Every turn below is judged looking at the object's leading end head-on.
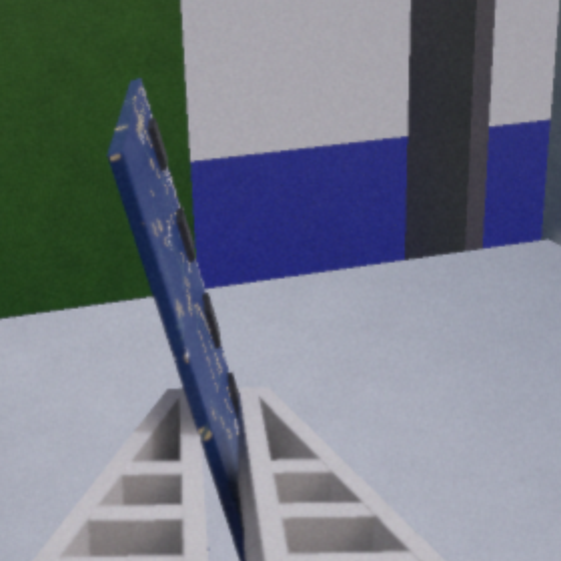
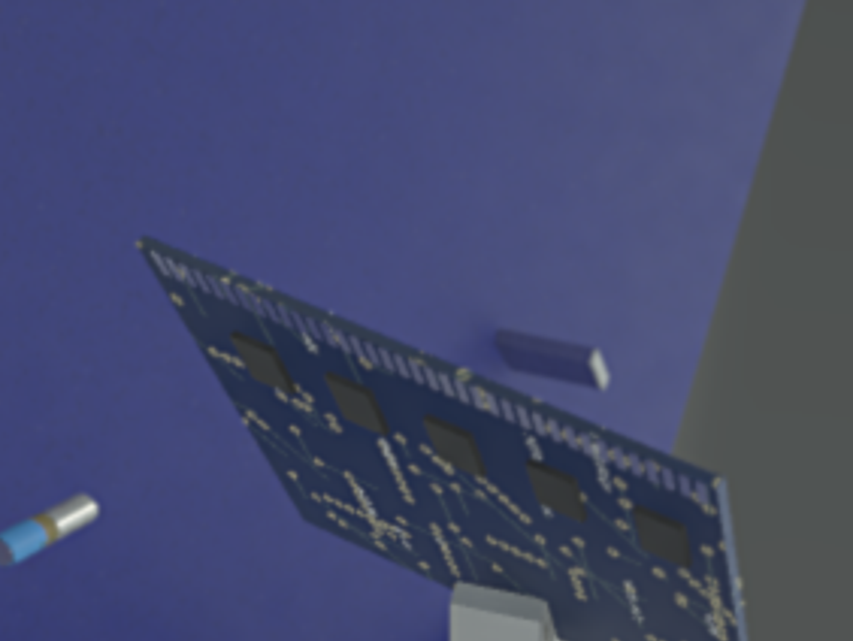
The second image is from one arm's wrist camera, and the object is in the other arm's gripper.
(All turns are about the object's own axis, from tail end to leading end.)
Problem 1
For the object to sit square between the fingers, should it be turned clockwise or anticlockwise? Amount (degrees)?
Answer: anticlockwise, 16°
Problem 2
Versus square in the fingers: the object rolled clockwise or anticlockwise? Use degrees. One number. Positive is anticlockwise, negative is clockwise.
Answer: -16
